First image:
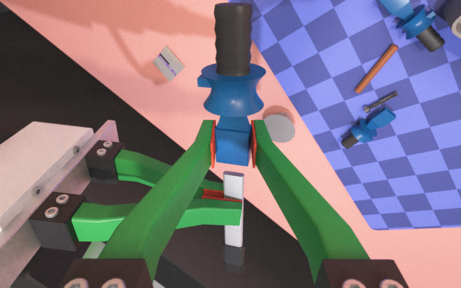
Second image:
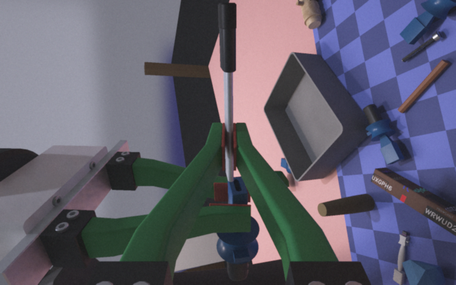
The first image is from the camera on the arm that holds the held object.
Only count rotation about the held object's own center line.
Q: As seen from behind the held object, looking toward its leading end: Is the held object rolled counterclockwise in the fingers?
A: No

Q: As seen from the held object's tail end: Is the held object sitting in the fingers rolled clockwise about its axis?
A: Yes

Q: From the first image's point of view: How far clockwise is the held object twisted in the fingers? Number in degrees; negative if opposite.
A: 12.8
